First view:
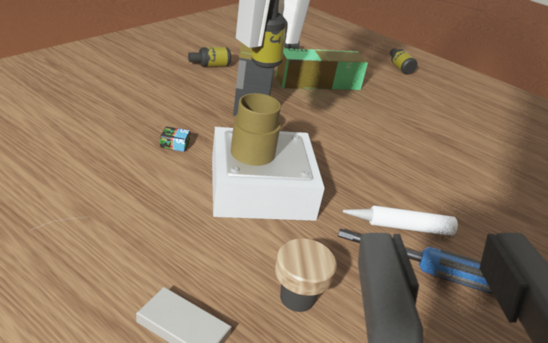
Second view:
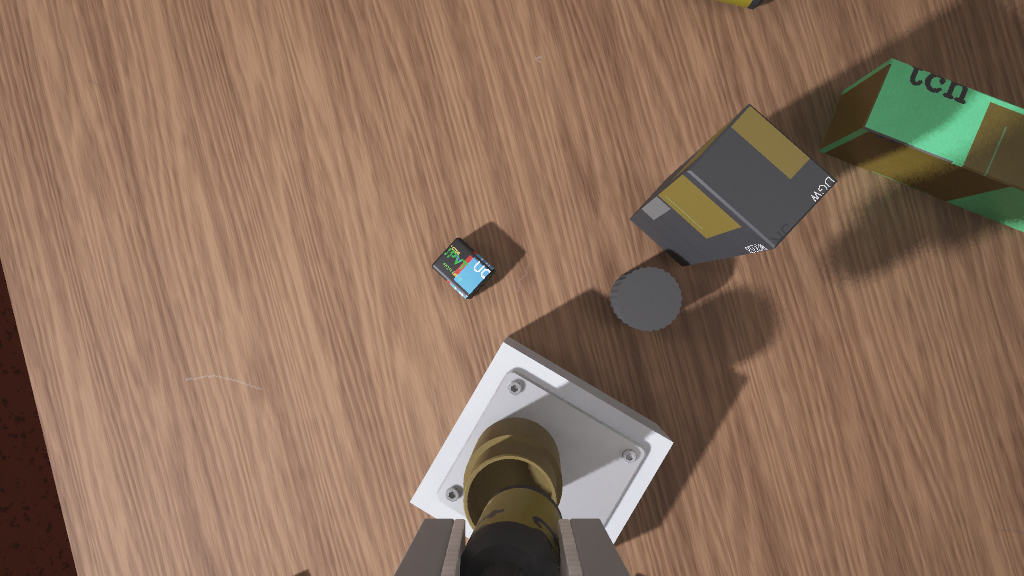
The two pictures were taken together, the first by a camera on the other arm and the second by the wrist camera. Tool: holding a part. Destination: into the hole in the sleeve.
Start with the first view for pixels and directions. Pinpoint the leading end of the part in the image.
x=266, y=62
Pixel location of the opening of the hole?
x=260, y=103
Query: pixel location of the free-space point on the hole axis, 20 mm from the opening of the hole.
x=264, y=75
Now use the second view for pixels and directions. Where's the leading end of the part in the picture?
x=523, y=522
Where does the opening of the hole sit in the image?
x=510, y=502
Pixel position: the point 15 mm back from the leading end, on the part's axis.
x=515, y=549
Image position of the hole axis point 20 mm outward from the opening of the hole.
x=506, y=531
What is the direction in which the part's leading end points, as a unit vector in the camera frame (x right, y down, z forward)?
[0.14, 0.03, 0.99]
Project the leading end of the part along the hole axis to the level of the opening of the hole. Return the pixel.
x=526, y=485
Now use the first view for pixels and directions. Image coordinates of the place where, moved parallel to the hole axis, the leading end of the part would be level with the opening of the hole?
x=261, y=98
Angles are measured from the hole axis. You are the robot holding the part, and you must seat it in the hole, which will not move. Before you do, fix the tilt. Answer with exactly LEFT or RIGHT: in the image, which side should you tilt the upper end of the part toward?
RIGHT
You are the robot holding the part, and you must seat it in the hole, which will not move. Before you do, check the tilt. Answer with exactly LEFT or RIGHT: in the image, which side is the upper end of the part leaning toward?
LEFT
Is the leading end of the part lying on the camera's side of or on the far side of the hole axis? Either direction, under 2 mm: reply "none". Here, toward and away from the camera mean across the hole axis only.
Far side
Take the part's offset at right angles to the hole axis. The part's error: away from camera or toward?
Away from the camera.
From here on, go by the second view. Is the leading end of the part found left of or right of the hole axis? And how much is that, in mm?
4 mm right
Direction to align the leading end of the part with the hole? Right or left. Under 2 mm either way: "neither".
Left
